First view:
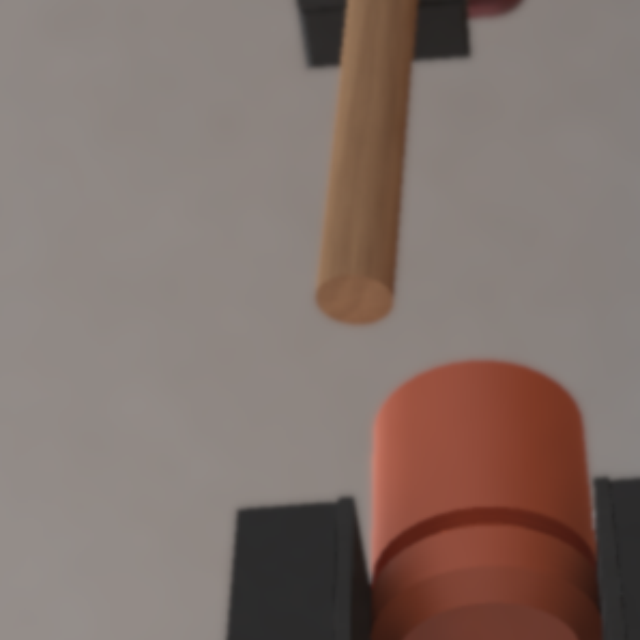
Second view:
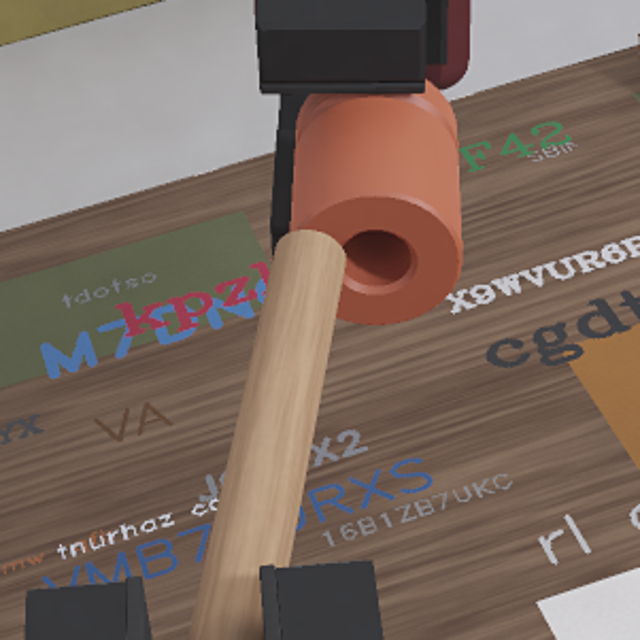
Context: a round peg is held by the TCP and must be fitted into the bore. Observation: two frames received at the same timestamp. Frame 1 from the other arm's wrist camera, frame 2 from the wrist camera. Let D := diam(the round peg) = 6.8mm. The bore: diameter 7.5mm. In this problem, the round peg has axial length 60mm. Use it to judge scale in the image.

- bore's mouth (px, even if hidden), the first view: [479, 430]
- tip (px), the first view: [354, 300]
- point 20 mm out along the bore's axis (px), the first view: [473, 274]
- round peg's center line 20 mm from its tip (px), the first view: [370, 138]
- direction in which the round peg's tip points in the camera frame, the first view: [0.03, 0.79, -0.61]
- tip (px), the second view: [310, 256]
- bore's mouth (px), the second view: [375, 262]
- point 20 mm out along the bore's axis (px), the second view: [374, 398]
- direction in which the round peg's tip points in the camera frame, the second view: [0.11, -0.78, 0.62]
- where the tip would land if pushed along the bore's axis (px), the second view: [313, 184]
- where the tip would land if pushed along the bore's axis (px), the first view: [352, 391]

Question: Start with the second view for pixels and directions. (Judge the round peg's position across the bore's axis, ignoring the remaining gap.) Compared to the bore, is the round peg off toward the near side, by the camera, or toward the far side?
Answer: Toward the near side, 10 mm.

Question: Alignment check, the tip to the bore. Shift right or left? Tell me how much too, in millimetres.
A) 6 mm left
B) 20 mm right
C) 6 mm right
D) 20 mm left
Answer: C

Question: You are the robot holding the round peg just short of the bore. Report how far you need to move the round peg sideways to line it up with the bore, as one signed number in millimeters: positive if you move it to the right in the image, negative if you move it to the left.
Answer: +6 mm

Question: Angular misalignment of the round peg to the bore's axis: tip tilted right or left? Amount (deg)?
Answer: 6° right

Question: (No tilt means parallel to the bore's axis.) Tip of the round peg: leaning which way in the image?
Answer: Right

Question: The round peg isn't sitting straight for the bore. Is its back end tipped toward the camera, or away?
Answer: Away

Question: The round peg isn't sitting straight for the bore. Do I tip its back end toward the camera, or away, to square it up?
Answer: Toward
